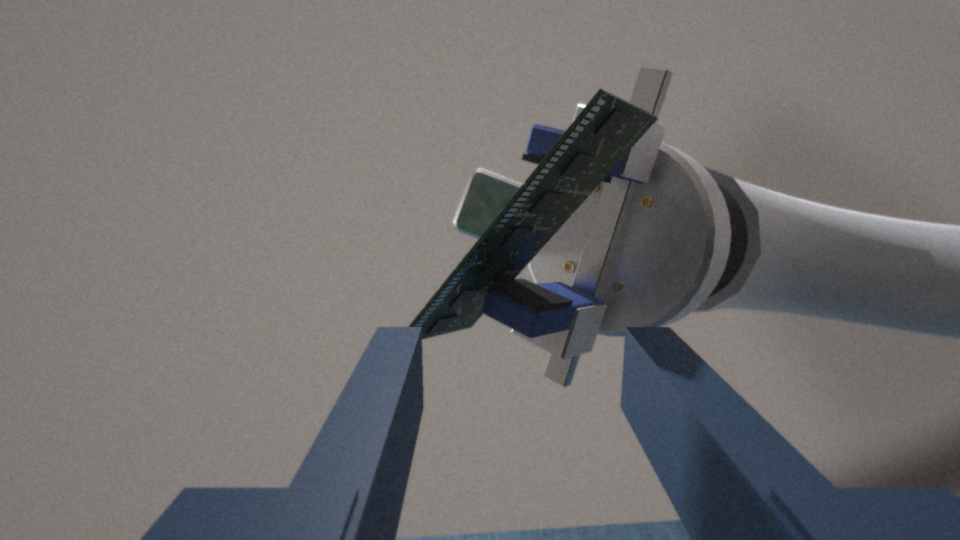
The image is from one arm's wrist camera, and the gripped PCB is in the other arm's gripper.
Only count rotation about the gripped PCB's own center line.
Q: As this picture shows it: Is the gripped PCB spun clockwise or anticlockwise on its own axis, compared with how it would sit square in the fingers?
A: clockwise
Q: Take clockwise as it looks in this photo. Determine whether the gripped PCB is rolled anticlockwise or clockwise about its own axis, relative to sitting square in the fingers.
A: clockwise
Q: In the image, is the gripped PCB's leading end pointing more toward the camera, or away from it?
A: toward
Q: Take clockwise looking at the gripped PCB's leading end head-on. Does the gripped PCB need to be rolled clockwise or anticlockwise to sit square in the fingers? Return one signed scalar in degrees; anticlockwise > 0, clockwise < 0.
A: 27
